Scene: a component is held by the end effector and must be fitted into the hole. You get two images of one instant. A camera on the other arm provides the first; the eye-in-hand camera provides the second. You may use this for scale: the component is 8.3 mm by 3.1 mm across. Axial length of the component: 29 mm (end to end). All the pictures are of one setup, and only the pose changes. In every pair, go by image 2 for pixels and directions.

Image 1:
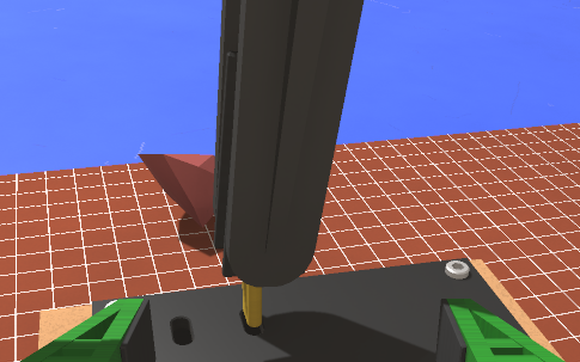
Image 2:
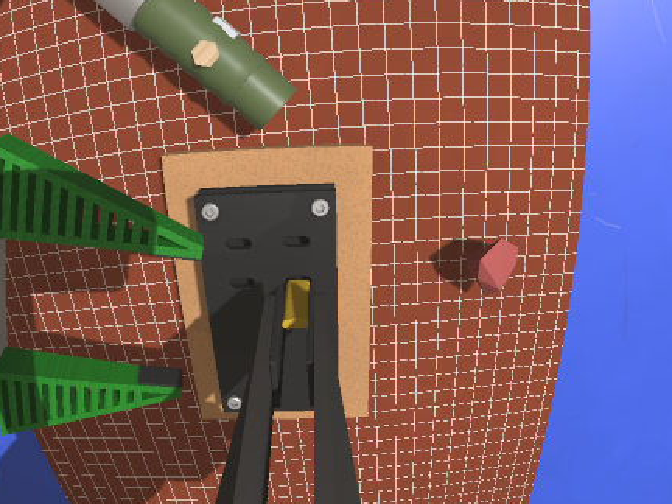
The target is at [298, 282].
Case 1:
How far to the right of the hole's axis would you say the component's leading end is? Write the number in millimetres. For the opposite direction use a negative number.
0.0

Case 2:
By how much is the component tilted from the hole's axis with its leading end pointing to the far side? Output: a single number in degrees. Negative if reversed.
0
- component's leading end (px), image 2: [298, 283]
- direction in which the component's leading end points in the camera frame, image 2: [-0.02, -0.47, 0.88]

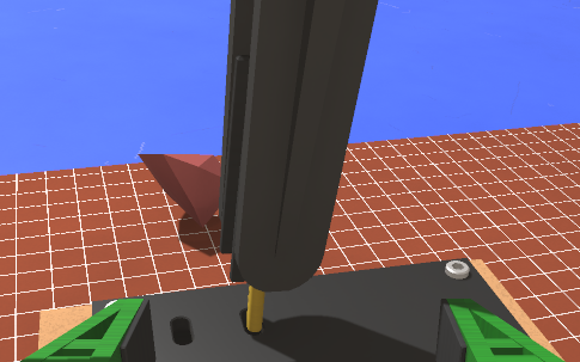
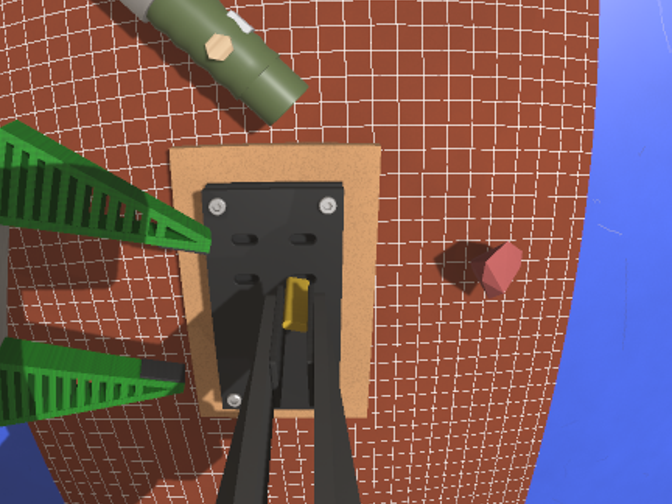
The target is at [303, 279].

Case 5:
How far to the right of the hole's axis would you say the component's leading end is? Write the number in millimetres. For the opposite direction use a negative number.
-1.8

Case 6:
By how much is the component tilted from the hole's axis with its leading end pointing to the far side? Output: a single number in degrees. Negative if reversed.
-4
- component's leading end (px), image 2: [298, 281]
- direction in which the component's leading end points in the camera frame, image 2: [-0.02, -0.52, 0.85]

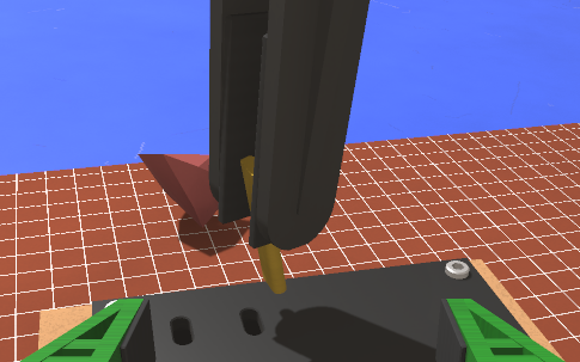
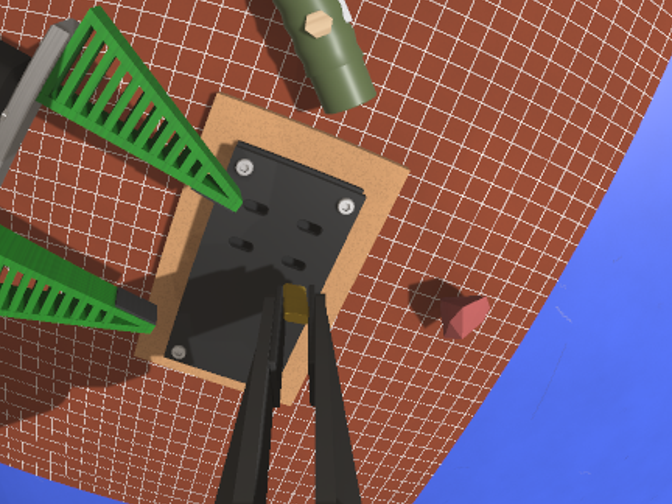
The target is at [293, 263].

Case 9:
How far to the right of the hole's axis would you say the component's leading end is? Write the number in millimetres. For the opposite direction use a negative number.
+0.4

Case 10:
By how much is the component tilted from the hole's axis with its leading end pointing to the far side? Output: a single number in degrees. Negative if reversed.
+10
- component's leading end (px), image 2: [294, 288]
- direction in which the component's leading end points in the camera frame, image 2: [-0.10, -0.35, 0.93]
